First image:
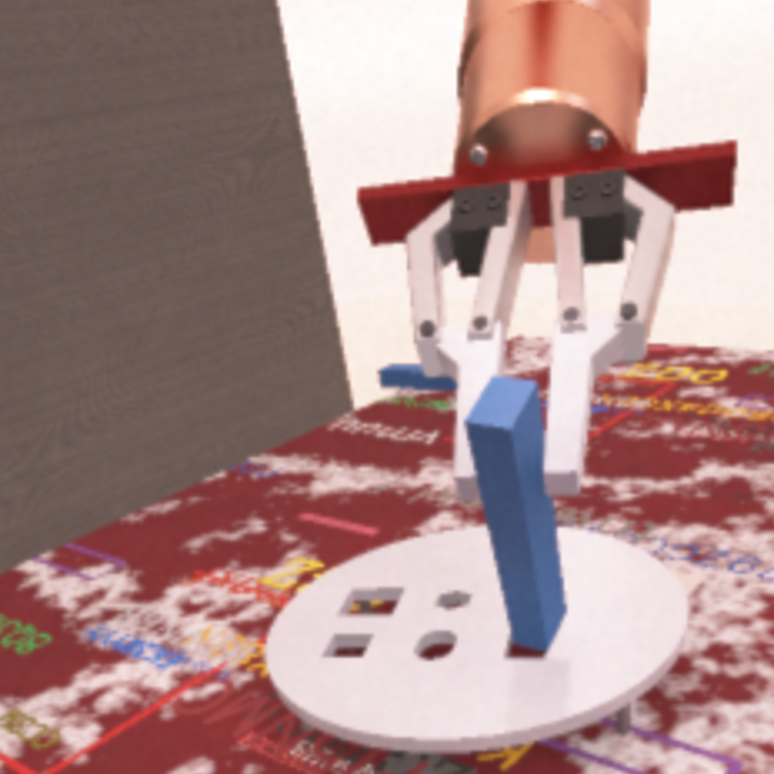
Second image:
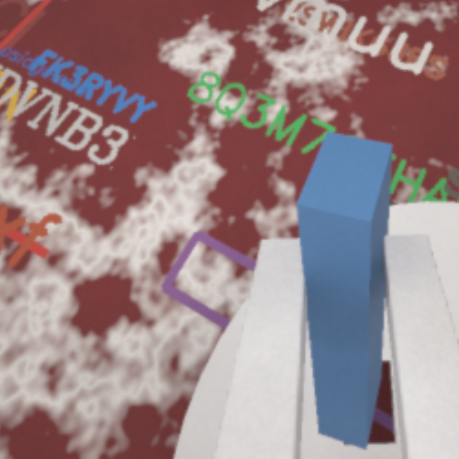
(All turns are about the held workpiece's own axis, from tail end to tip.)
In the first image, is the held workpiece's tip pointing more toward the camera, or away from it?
away

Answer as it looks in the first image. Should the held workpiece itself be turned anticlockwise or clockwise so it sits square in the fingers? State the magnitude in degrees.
17 deg anticlockwise

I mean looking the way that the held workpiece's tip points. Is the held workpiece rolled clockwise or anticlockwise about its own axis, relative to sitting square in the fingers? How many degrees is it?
17 deg clockwise

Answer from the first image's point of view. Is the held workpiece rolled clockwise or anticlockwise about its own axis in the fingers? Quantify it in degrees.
17 deg clockwise

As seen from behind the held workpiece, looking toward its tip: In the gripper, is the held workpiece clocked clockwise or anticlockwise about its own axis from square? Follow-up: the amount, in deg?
17 deg clockwise
